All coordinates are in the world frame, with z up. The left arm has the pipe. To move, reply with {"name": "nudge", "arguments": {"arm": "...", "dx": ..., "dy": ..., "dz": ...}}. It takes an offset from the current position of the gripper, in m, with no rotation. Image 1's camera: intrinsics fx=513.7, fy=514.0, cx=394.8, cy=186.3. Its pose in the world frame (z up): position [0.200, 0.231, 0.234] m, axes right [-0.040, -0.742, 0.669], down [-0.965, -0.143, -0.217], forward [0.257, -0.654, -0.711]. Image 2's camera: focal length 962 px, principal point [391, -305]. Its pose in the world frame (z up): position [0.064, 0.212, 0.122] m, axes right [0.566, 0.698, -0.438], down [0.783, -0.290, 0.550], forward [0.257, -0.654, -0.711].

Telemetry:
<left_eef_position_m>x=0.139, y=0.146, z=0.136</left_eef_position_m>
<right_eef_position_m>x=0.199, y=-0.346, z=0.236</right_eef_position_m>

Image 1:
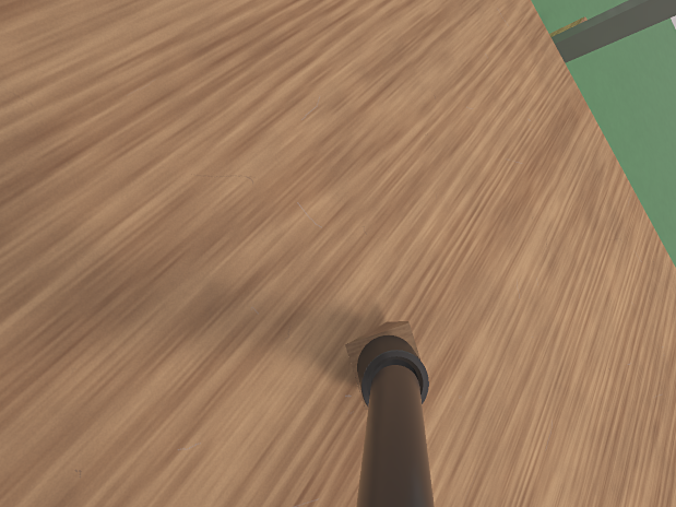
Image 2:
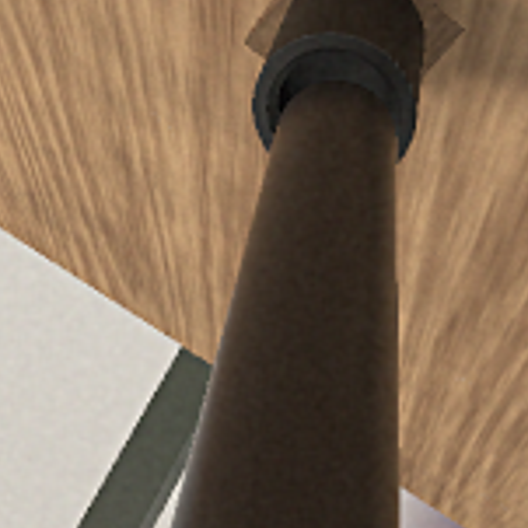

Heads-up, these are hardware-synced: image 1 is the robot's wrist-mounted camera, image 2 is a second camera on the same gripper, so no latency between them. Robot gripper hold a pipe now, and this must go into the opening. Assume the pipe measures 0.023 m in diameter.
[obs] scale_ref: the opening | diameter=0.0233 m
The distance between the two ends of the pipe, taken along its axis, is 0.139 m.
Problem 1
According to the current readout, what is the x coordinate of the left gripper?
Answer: 0.139 m
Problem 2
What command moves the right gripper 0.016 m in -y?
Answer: {"name": "nudge", "arguments": {"arm": "right", "dx": 0.000, "dy": -0.016, "dz": 0.000}}
